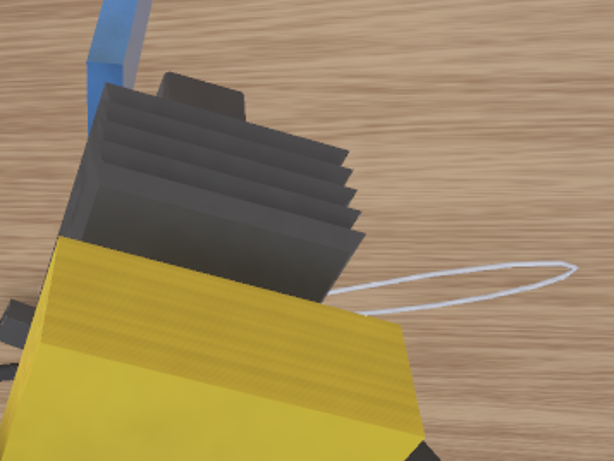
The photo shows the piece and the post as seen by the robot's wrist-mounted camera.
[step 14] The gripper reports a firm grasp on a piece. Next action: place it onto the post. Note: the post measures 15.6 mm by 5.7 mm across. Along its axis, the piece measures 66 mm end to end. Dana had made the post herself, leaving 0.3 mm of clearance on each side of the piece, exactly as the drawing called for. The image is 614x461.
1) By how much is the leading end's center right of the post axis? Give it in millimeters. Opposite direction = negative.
13.0
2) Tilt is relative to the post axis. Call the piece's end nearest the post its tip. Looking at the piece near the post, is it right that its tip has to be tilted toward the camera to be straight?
Yes
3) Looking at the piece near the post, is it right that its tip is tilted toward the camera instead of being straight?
No
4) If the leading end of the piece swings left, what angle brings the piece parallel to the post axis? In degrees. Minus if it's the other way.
-3
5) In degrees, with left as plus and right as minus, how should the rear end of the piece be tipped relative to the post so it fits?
+3°
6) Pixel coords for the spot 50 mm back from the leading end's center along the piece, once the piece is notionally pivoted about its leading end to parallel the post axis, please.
[139, 411]
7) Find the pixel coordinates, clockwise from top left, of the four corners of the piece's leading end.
[165, 69], [246, 92], [194, 207], [122, 187]
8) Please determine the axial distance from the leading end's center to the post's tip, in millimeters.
6.4 mm
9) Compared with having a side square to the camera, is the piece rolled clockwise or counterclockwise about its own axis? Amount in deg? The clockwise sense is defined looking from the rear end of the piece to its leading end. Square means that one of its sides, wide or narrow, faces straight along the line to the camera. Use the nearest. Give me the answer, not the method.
clockwise, 17°
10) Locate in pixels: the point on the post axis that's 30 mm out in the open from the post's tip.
[72, 238]
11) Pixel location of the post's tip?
[104, 104]
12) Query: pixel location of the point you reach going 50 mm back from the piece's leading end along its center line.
[173, 386]
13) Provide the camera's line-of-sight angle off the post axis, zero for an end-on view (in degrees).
39°
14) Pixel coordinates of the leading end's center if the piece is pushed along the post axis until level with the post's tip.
[185, 116]
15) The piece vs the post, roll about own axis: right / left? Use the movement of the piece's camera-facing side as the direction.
right
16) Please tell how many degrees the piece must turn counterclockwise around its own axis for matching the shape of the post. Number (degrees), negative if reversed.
15
